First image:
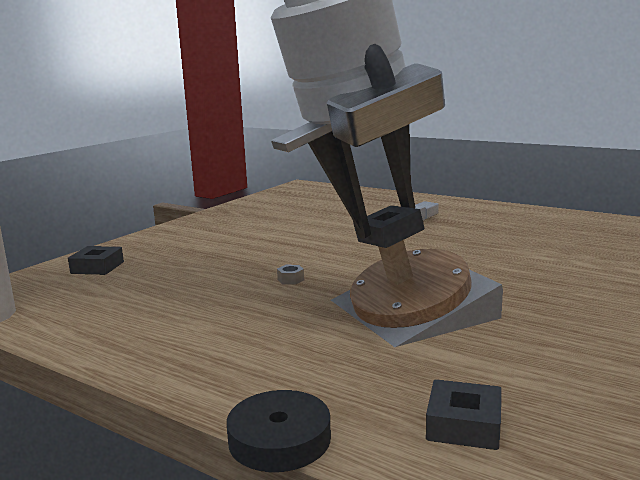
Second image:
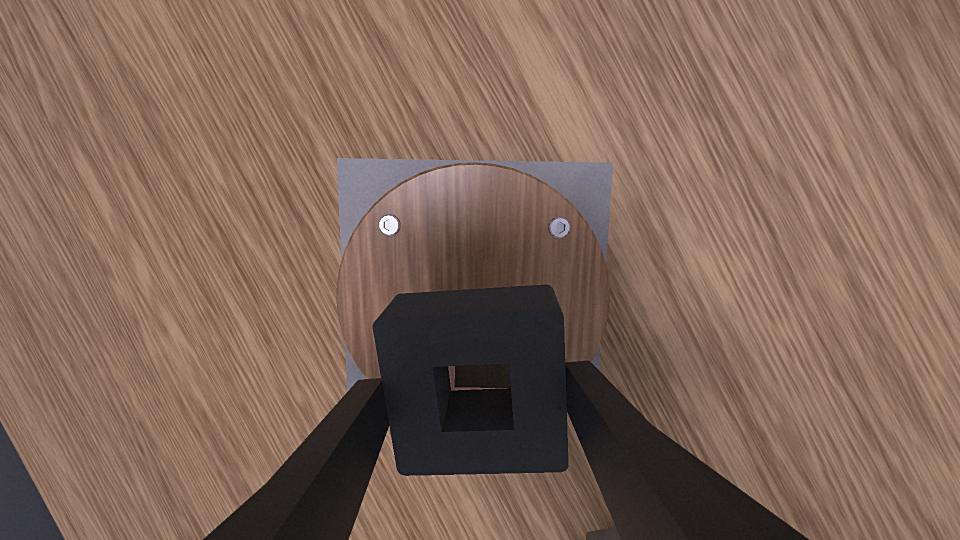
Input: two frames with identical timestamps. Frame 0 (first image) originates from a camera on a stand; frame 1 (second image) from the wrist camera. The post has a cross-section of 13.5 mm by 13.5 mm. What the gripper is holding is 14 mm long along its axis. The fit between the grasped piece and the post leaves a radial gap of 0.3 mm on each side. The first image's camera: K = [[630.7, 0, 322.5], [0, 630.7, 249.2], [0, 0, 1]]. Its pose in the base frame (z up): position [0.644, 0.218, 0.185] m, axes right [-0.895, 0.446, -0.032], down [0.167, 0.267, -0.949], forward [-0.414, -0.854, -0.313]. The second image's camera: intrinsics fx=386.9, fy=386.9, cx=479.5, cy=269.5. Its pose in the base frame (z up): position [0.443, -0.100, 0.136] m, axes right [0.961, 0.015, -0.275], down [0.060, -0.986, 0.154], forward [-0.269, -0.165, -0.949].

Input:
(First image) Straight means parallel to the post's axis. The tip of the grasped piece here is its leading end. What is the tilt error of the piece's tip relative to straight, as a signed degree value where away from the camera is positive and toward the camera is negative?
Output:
-7.2°
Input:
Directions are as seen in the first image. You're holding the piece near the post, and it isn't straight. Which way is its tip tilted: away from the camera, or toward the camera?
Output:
toward
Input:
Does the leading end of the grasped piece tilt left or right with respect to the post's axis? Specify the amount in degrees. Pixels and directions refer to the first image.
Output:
Left, 1.0°
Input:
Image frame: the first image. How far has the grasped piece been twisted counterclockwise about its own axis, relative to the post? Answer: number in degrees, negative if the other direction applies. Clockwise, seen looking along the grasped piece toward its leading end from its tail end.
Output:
5.6
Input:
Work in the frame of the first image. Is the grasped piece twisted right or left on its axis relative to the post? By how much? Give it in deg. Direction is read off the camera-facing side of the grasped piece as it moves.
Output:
Right, 5.6°
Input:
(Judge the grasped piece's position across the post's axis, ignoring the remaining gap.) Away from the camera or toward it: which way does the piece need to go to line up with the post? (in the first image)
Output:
away
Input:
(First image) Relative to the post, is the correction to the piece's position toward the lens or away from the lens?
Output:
Away from the lens
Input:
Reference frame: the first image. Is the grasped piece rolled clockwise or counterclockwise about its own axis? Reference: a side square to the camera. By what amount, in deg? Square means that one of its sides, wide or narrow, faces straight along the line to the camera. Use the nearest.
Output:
Counterclockwise, 32.7°
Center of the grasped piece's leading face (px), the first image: [391, 235]
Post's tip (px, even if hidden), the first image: [389, 240]
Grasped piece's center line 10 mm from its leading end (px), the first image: [387, 222]
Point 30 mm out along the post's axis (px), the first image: [379, 201]
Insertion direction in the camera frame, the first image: [0.29, 0.86, 0.42]
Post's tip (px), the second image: [483, 360]
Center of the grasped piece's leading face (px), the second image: [479, 361]
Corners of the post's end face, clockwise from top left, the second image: [454, 332], [513, 333], [511, 388], [454, 387]
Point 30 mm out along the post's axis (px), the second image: [487, 435]
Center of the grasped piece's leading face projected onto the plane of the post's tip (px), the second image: [478, 355]
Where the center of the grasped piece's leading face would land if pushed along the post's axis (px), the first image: [392, 240]
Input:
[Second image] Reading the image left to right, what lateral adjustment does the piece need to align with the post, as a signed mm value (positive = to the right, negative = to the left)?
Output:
+1.1 mm
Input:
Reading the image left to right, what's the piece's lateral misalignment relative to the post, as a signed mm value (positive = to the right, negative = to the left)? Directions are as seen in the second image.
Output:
-1.1 mm
